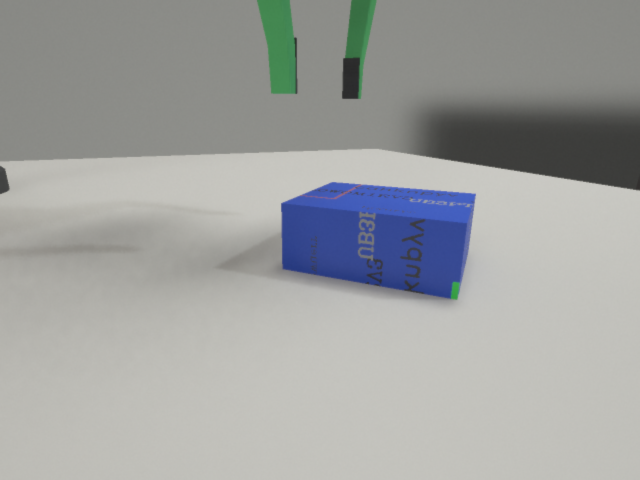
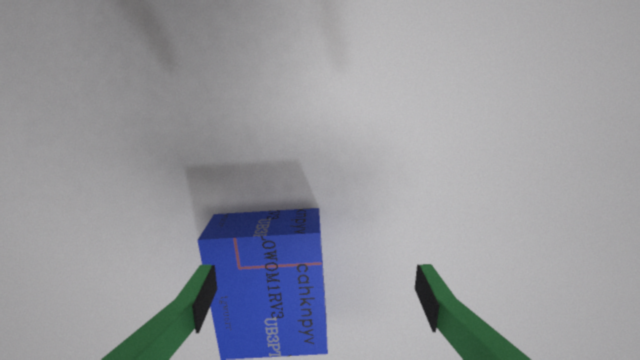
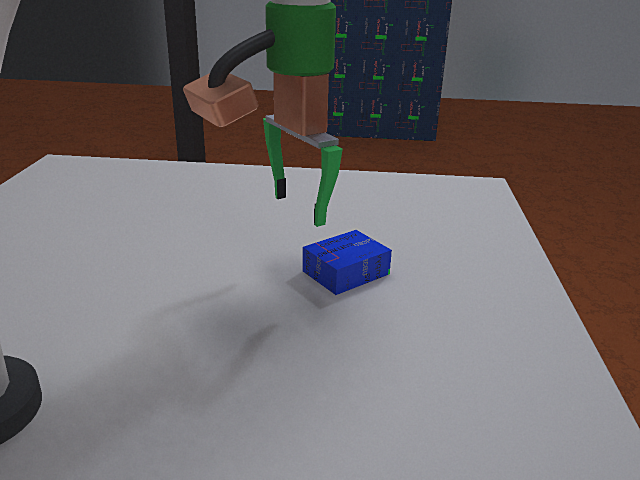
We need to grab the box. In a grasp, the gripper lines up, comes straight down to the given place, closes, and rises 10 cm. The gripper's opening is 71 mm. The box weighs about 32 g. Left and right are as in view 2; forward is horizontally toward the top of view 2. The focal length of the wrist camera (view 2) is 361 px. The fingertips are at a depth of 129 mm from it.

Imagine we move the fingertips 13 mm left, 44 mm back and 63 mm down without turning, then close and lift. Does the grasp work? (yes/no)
no
